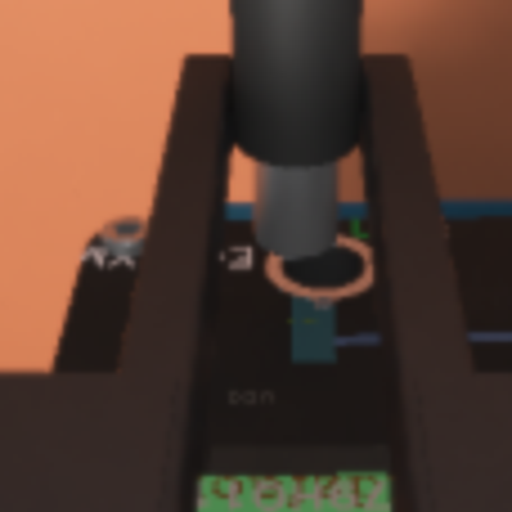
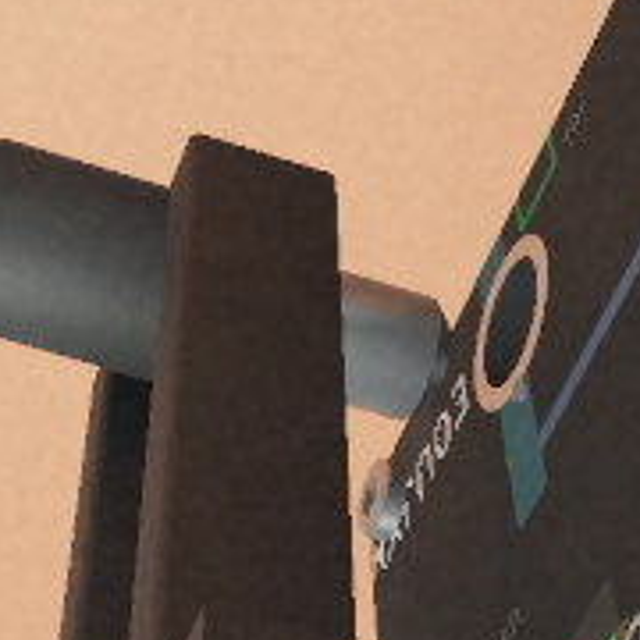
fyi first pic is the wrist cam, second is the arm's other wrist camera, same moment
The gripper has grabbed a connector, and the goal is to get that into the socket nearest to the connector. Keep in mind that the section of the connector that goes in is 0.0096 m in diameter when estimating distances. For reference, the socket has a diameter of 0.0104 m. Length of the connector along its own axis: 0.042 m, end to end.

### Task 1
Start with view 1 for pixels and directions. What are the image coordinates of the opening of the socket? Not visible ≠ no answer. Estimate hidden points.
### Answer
[323, 265]
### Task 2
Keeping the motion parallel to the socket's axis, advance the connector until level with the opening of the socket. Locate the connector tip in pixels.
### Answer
[296, 281]
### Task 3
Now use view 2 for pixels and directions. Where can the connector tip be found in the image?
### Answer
[434, 363]
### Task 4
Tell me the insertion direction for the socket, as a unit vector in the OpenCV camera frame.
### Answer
[0.95, 0.28, 0.14]
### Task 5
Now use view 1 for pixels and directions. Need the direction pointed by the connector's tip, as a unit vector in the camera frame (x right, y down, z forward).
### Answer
[0.00, 0.92, 0.39]
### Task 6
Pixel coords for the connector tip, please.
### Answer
[296, 244]
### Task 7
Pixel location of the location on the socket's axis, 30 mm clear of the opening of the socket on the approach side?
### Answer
[323, 36]
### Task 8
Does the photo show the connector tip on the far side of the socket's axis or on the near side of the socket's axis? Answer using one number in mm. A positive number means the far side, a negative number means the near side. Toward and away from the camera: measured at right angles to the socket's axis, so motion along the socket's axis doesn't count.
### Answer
-3.4
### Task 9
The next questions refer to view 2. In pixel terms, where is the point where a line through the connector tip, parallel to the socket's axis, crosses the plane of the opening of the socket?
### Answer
[499, 381]
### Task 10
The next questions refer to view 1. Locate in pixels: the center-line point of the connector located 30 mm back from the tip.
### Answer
[296, 2]
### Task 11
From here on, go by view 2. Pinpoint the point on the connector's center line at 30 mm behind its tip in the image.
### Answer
[51, 252]
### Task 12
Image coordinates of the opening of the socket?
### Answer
[510, 322]
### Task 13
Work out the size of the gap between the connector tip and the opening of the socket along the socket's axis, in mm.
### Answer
5.2 mm
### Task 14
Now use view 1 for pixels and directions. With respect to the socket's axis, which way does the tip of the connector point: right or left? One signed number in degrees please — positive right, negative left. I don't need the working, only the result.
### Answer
-1
